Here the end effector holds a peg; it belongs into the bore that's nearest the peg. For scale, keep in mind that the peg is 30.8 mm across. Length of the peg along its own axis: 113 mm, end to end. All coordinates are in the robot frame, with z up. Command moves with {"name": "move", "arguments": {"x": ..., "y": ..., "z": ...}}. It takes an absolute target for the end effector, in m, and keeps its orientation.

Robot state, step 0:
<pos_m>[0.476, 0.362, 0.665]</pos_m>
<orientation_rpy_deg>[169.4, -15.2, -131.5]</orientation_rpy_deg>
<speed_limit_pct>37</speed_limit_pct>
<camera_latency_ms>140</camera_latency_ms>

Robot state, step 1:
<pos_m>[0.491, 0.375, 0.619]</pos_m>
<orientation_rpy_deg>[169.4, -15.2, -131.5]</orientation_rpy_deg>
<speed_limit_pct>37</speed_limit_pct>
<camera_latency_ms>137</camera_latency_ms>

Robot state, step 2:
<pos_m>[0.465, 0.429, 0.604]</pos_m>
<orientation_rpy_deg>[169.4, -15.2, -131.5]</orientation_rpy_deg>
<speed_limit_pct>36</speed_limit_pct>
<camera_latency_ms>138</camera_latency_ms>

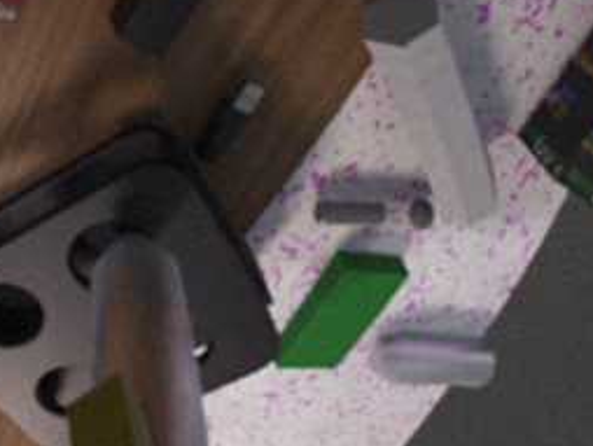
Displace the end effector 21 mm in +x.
{"name": "move", "arguments": {"x": 0.486, "y": 0.429, "z": 0.604}}
